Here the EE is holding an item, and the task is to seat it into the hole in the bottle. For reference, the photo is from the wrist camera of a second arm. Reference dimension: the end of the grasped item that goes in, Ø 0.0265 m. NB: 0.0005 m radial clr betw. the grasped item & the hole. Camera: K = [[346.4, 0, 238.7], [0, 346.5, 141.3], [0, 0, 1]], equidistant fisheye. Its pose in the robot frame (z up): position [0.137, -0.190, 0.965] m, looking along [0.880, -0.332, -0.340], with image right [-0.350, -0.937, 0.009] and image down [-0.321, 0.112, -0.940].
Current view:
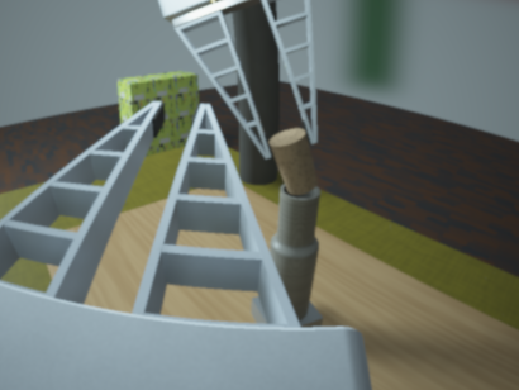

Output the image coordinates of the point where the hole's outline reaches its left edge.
[283, 188]
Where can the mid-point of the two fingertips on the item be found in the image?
[291, 149]
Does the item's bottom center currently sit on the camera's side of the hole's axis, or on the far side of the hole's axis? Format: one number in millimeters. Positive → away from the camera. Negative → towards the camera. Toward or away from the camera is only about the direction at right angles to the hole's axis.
-1
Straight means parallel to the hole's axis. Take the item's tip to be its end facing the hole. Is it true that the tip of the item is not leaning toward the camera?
Yes
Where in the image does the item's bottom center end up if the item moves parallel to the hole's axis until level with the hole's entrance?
[302, 190]
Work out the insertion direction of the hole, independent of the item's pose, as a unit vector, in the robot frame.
[0.00, 0.00, -1.00]
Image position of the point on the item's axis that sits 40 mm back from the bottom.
[288, 140]
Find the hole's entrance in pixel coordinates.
[300, 190]
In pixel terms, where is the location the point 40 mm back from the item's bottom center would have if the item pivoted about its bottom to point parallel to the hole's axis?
[306, 137]
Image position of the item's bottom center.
[302, 185]
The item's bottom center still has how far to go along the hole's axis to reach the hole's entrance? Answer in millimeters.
4 mm
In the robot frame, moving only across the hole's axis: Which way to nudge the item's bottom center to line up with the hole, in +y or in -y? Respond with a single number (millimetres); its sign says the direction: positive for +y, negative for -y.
1
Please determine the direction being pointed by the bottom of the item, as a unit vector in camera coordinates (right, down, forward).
[0.34, 0.88, 0.33]
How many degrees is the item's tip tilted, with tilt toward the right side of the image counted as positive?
20°
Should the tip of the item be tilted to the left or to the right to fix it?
The tip should be tilted to the left.
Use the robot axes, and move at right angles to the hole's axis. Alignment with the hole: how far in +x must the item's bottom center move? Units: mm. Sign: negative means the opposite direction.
2
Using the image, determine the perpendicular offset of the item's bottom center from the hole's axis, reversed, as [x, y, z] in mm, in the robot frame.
[1.6, 0.6, 0.0]
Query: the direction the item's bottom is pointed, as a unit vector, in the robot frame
[-0.11, -0.33, -0.94]
